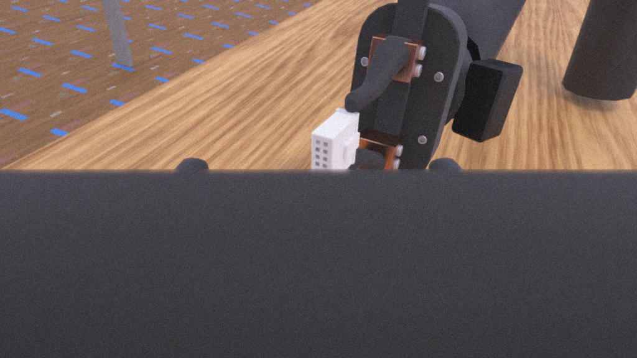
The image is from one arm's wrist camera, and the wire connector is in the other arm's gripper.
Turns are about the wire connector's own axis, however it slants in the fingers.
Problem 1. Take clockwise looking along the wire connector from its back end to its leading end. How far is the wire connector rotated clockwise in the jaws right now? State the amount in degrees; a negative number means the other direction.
1.5
